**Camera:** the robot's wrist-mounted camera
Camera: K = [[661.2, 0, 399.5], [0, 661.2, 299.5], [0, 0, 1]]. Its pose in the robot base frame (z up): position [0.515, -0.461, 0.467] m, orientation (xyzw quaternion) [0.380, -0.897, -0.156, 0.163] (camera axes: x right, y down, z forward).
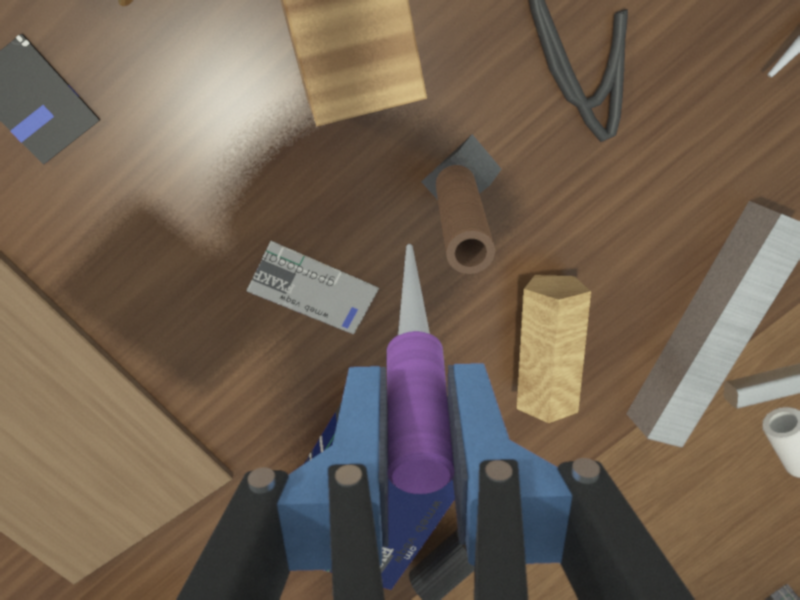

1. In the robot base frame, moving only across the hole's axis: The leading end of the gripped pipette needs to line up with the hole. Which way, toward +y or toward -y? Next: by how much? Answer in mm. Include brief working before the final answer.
Move to the right ≈ 17.8 mm, along [-0.53, -0.83, 0.18]
Move away from the viewer ≈ 6.1 mm, along [-0.85, 0.52, -0.11]
y: 17.8 × -0.83 + 6.1 × 0.52 = -11.6 mm
Answer: 11.6 mm -y
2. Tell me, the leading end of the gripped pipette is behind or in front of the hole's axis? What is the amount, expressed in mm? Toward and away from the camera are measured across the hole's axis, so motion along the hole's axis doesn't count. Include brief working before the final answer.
Tip at [409, 246], hole at [470, 252]
Gap along the axis ≈ 1.9 mm
Pushed straight in, it lands at [409, 243]
Its miss has a component of 17.9 px toward the viewer
Scale that way ≈ 2.95 px/mm
Offset = 17.9 / 2.95 = 6.1 mm
Answer: 6.1 mm in front
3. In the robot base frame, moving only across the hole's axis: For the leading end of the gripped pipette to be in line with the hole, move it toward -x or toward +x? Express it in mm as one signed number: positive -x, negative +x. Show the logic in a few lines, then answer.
Move to the right ≈ 17.8 mm, along [-0.53, -0.83, 0.18]
Move away from the viewer ≈ 6.1 mm, along [-0.85, 0.52, -0.11]
x: 17.8 × -0.53 + 6.1 × -0.85 = -14.6 mm
Answer: 14.6
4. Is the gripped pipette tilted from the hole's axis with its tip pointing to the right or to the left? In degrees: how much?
1° right
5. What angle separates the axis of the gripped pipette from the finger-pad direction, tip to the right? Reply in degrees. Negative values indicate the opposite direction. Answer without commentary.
0
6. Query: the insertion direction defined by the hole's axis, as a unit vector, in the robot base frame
[0.00, -0.21, -0.98]
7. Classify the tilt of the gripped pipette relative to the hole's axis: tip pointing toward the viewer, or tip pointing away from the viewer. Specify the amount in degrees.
8° toward
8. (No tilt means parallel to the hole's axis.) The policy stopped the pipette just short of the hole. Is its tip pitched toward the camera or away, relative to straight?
Its tip is pitched toward the camera.
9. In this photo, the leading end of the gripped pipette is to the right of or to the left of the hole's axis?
Left
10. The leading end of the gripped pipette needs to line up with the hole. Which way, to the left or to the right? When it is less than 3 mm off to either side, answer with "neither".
Right
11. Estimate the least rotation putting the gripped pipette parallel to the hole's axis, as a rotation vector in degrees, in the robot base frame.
[5, 6, -1]
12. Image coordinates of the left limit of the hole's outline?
[454, 255]
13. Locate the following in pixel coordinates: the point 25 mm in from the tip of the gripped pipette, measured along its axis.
[412, 301]
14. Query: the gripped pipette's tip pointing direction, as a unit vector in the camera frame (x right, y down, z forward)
[-0.02, -0.64, 0.77]
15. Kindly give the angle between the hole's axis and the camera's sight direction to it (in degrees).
29
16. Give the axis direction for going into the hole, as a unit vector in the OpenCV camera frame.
[-0.01, -0.54, 0.84]
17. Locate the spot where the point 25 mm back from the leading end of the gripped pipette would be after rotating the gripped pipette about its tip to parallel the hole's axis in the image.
[412, 291]
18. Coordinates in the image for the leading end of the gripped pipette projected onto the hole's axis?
[471, 255]
